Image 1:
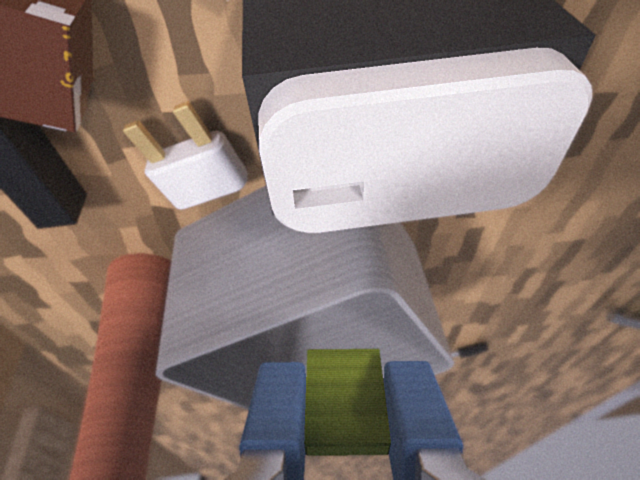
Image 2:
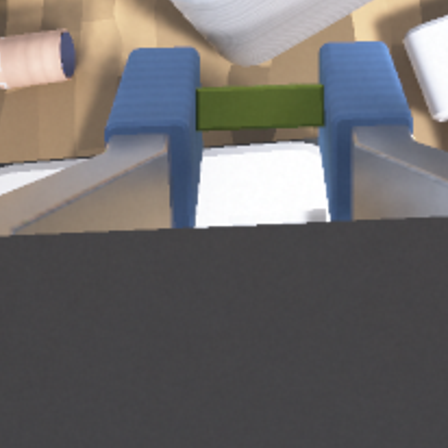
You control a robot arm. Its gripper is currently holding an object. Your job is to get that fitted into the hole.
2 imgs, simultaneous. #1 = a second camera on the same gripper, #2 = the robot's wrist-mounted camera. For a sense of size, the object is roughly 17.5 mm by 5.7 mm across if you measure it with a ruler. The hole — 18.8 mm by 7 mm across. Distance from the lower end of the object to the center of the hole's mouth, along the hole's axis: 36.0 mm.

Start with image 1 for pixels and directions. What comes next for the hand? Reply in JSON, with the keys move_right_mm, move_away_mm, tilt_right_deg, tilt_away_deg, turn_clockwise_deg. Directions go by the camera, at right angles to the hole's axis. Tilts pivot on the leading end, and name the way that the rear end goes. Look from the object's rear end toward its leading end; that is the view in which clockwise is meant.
{"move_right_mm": 3.3, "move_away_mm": -19.1, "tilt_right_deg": 6, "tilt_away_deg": 10, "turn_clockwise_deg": -2}
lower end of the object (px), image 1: (343, 354)
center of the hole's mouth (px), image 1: (328, 195)
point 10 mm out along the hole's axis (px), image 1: (334, 223)
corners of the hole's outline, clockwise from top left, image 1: (292, 190), (364, 181), (363, 200), (295, 208)
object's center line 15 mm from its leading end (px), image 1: (345, 414)
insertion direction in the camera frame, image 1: [-0.12, -0.77, 0.63]
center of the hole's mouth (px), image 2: (277, 230)
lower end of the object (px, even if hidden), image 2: (260, 103)
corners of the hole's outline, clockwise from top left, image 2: (228, 215), (325, 207), (328, 246), (229, 254)
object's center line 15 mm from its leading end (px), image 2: (260, 106)
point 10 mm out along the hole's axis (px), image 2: (272, 230)
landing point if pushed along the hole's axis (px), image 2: (282, 126)
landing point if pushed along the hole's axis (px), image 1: (324, 241)
